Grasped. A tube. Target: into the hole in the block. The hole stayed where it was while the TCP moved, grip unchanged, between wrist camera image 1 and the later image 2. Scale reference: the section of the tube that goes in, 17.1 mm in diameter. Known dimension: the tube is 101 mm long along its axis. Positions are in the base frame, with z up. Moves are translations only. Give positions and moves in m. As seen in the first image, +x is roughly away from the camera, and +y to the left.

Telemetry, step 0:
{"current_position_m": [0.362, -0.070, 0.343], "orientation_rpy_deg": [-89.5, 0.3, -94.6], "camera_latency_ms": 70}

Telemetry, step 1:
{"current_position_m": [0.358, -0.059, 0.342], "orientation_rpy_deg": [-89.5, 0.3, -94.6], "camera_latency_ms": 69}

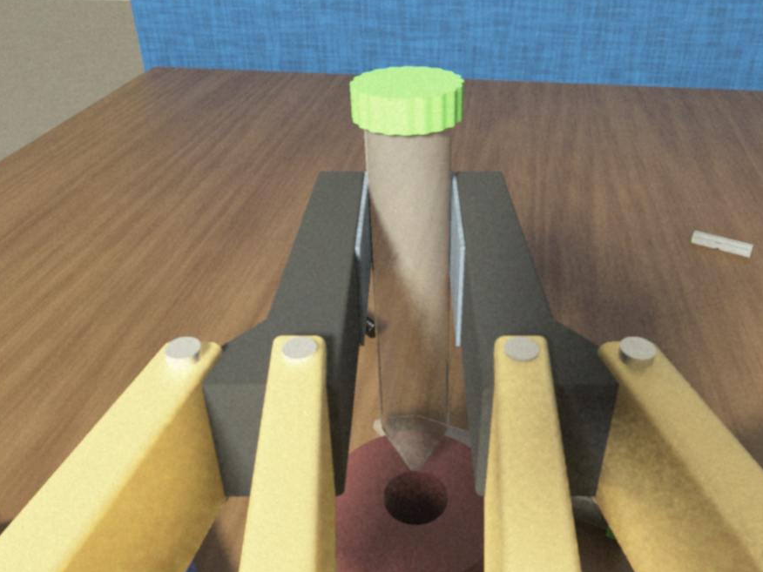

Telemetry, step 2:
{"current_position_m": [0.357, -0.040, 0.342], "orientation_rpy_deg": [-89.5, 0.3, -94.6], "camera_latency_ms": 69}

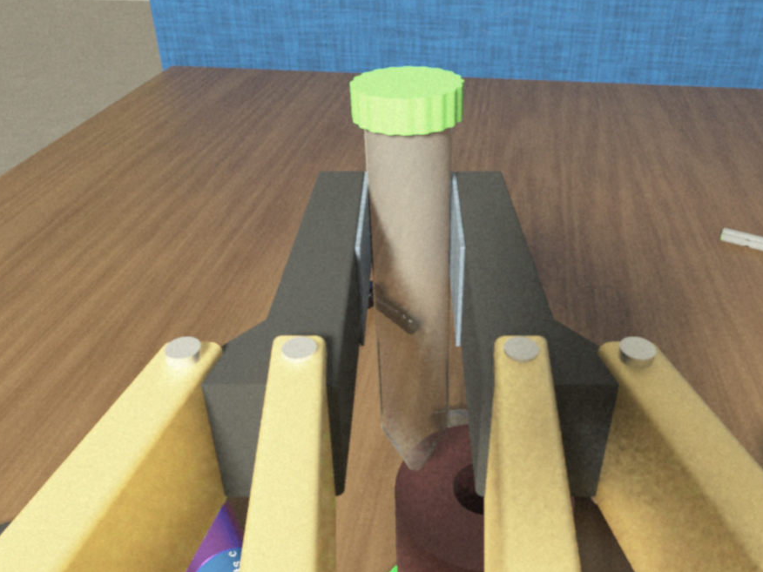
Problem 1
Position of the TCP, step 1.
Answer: [0.358, -0.059, 0.342]
